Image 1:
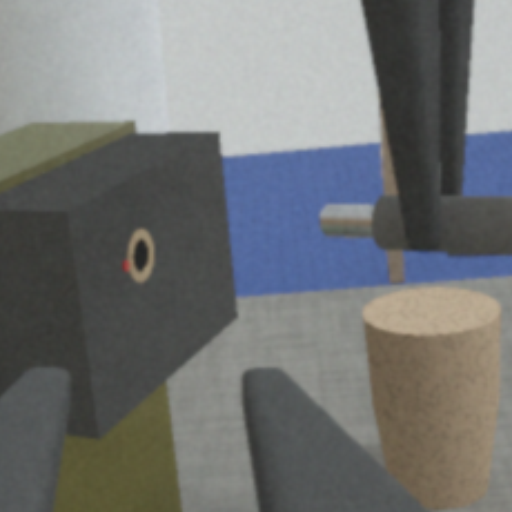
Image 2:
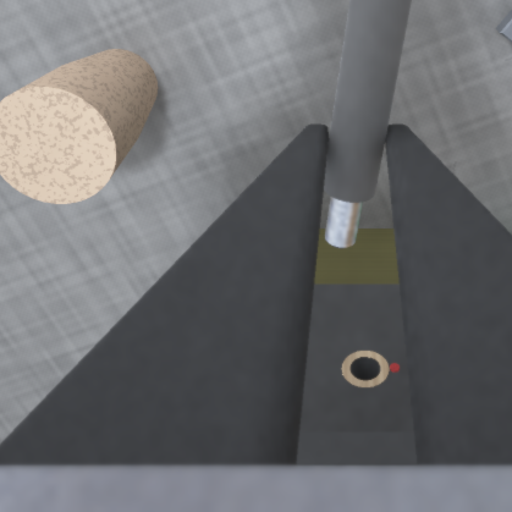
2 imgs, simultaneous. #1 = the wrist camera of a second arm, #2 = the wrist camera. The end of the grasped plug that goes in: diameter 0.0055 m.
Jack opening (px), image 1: [140, 255]
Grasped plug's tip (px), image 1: [324, 220]
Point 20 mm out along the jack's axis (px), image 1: [241, 259]
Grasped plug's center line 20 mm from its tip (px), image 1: [435, 223]
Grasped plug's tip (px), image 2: [339, 241]
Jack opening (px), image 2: [365, 368]
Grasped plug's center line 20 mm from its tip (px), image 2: [356, 140]
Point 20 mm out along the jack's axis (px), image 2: [366, 285]
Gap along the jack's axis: 33.8 mm
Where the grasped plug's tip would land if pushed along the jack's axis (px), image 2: [341, 392]
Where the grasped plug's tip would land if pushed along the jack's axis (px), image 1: [149, 216]
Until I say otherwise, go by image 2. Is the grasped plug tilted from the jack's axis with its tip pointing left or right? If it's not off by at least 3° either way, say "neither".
Left
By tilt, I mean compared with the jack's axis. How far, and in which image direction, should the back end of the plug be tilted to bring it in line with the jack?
9° to the left
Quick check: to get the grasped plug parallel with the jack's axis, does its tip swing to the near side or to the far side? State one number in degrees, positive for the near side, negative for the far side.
2
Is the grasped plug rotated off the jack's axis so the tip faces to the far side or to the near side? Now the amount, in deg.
2° to the far side
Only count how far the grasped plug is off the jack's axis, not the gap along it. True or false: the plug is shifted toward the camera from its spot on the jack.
True
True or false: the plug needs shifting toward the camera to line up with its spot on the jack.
False
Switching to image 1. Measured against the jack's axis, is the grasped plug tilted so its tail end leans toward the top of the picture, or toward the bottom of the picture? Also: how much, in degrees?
0°
